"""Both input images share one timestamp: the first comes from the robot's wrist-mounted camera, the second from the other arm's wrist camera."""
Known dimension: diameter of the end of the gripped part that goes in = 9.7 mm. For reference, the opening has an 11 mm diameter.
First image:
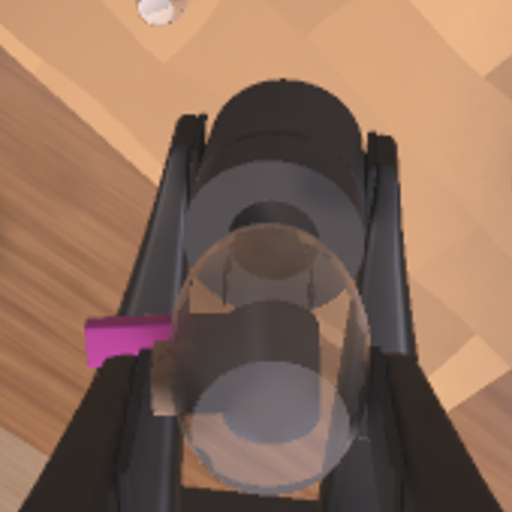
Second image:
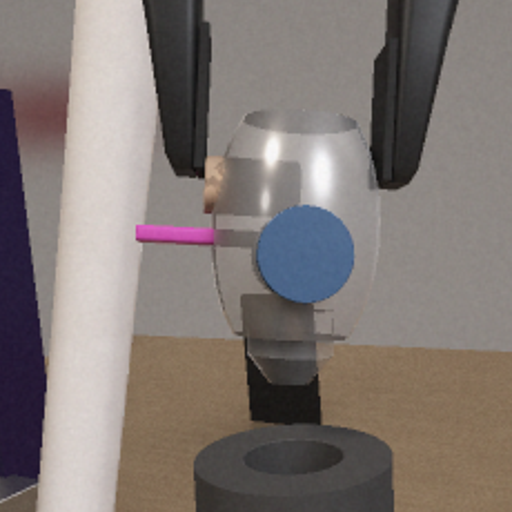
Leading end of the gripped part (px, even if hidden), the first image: (267, 254)
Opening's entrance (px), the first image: (273, 240)
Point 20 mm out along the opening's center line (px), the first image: (257, 353)
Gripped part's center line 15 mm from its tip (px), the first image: (269, 330)
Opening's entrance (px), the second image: (293, 455)
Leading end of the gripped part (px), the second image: (288, 382)
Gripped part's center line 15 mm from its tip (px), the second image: (294, 251)
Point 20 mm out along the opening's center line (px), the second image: (286, 276)
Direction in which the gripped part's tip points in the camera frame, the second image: [-0.05, 1.00, 0.01]
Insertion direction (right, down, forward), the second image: [0.03, 0.99, 0.13]
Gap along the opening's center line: 0.7 cm
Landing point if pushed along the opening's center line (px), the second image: (291, 445)
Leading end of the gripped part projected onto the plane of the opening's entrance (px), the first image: (273, 217)
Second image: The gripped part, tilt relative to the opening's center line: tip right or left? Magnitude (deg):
Left, 5°
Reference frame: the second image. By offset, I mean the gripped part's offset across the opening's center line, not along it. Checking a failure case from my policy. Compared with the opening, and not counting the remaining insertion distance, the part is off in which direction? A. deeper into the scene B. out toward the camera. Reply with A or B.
A
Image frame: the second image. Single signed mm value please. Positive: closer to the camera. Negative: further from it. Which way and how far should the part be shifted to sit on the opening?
3
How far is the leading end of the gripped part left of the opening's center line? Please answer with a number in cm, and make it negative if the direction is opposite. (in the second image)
0.0
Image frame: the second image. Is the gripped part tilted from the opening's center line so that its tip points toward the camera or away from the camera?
Toward
